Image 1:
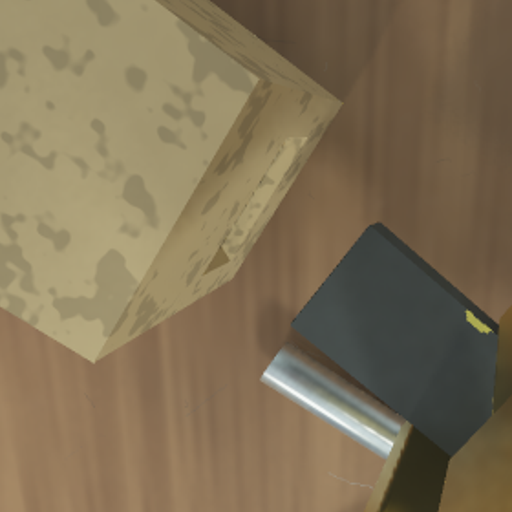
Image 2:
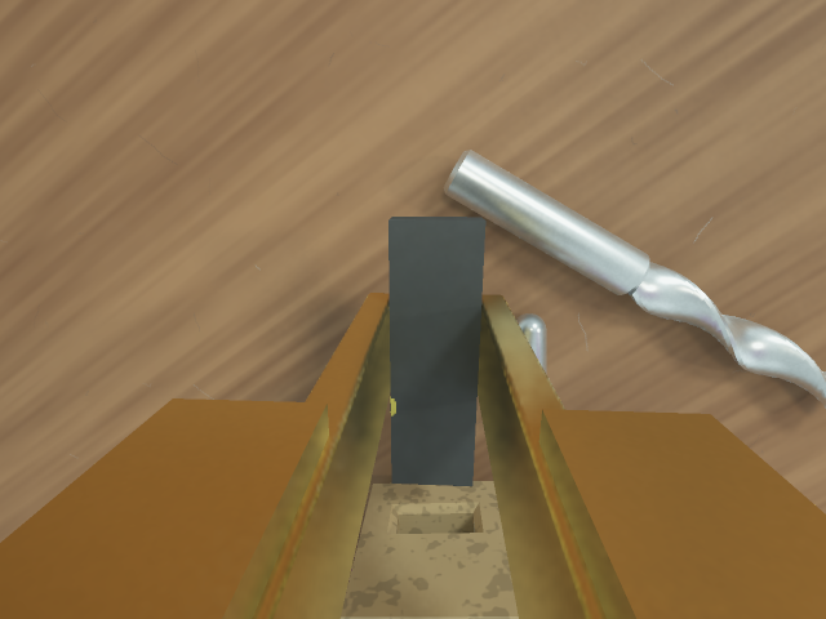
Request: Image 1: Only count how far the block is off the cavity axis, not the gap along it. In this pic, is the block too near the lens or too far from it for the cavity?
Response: Too near

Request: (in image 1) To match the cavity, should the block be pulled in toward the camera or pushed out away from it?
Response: Pushed out

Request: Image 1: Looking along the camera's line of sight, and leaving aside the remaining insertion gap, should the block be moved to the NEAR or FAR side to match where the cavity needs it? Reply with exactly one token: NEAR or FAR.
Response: FAR

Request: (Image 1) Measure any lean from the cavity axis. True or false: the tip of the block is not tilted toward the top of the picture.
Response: False

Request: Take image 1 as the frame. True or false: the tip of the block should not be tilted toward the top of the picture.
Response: True

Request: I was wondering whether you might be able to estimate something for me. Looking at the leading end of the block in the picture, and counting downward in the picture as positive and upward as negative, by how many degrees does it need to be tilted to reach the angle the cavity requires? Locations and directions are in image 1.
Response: +5°

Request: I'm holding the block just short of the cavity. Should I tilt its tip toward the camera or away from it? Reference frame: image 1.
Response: Toward the camera.

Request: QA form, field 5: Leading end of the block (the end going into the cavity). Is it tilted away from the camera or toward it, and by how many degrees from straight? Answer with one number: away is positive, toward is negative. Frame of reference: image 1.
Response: 4°

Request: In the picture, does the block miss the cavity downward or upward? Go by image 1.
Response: It misses downward in the picture.
